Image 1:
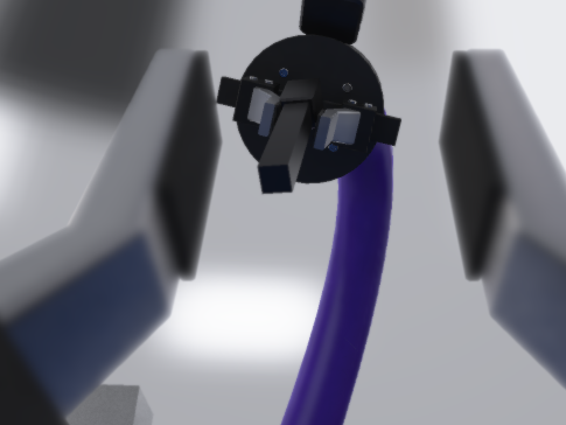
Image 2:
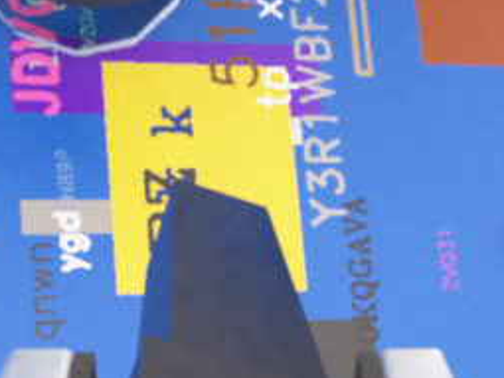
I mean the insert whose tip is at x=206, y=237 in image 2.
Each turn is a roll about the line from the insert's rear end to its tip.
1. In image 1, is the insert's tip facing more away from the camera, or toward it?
toward

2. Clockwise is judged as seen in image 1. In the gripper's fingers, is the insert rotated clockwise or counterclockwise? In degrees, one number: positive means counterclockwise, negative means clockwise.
18

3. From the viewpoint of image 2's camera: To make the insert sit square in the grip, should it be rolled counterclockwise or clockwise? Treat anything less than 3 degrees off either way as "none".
counterclockwise

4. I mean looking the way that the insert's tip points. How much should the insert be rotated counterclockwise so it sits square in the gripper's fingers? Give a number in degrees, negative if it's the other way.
18
